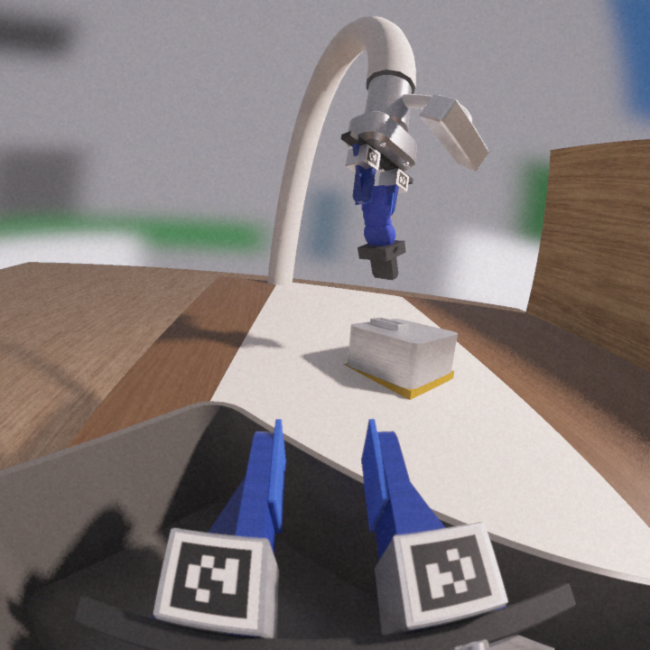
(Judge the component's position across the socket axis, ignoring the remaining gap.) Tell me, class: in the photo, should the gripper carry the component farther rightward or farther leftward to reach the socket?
It should carry it farther rightward.
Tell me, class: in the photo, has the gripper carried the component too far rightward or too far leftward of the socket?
It has carried it too far leftward.
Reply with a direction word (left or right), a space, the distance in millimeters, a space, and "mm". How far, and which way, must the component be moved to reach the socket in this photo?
right 6.8 mm
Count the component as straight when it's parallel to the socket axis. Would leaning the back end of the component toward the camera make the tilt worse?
Yes
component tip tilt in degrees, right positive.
12
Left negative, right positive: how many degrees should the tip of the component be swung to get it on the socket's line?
-12°
